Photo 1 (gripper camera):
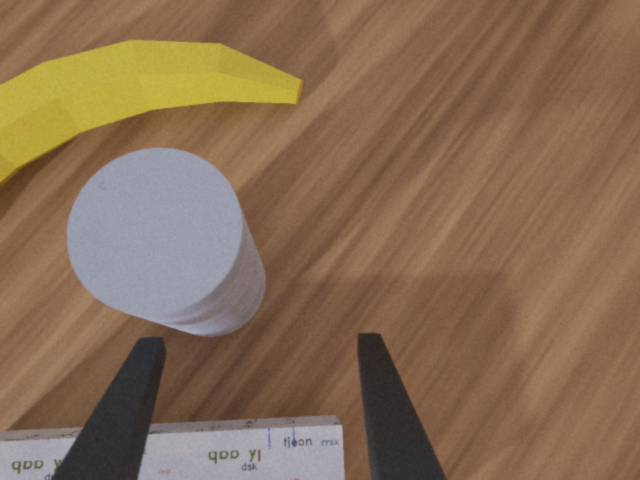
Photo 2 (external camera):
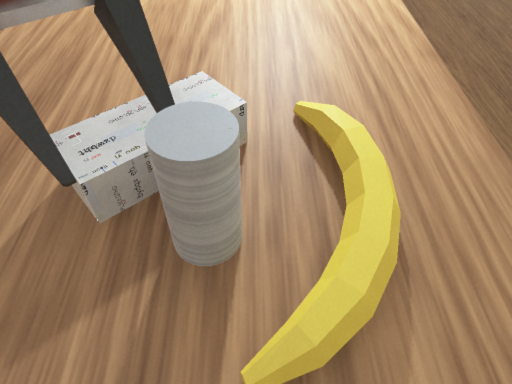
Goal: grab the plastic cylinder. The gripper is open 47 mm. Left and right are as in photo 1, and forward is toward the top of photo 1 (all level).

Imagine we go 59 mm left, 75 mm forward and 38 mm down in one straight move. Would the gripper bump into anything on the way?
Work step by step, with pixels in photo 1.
Path of the gripper's tip: [261, 342] to [105, 128]
Height above the table: 54 mm to 16 mm
After 6 mm, a finger hits the plastic cylinder at [152, 320].
Answer: Yes
